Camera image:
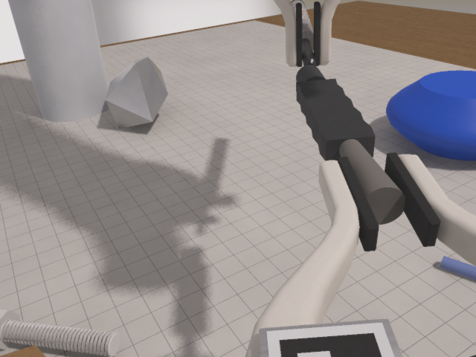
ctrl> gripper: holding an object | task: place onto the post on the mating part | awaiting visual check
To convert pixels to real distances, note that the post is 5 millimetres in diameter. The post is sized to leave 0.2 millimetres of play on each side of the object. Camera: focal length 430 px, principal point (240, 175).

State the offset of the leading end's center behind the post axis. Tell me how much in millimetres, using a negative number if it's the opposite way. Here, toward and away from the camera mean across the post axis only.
0.3

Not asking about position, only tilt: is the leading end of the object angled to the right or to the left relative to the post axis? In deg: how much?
6° left

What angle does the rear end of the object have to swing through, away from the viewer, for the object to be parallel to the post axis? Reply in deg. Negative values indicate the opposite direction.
-2

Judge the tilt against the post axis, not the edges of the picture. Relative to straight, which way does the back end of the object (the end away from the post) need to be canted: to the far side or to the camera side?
Camera side

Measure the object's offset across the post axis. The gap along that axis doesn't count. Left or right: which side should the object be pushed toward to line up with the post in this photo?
right

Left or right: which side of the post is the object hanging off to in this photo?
left
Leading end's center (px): (308, 76)
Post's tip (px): (310, 66)
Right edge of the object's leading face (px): (320, 73)
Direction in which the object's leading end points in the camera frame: [-0.05, -0.51, 0.86]
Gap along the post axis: 11.4 mm
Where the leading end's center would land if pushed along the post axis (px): (306, 67)
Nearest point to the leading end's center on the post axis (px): (312, 75)
